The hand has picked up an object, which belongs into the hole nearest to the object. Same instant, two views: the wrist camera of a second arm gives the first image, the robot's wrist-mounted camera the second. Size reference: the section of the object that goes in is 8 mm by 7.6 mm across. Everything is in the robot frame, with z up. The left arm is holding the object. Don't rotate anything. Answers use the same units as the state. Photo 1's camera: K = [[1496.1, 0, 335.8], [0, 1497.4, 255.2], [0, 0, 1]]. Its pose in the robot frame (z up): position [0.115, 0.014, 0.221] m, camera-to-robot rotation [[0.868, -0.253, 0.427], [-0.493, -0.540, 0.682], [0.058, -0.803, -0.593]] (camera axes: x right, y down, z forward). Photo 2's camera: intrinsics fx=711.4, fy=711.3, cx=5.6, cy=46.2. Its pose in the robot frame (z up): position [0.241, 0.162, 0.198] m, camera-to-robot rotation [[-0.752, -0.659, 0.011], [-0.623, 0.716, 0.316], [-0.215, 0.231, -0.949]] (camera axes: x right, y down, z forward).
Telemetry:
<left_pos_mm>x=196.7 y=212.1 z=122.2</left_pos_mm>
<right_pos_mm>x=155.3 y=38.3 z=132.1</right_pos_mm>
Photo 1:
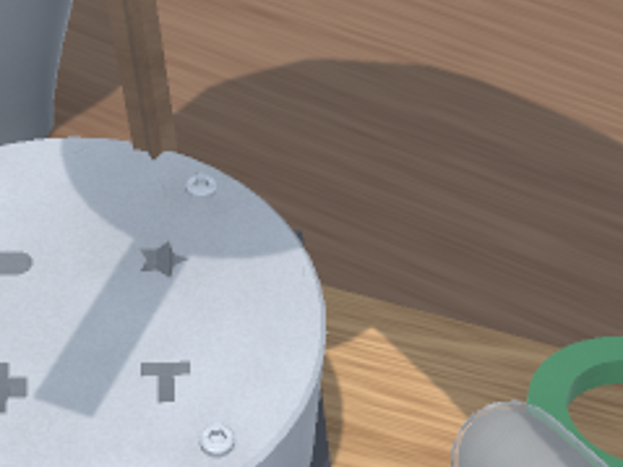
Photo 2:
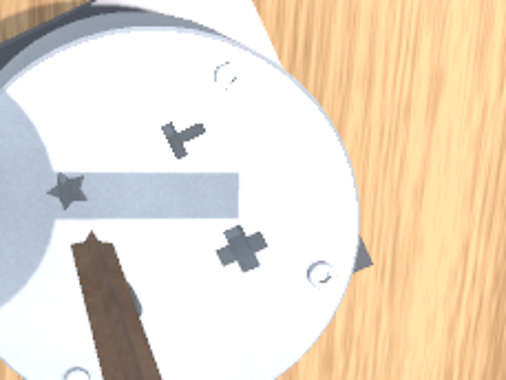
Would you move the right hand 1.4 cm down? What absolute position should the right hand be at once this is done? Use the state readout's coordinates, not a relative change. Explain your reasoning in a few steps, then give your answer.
Now at x=155.3 y=38.3 z=132.1
Move by x=0.0 y=0.0 z=-14.0
x: 155.3 + 0.0 = 155.3
y: 38.3 + 0.0 = 38.3
z: 132.1 - 14.0 = 118.1
Answer: x=155.3 y=38.3 z=118.1
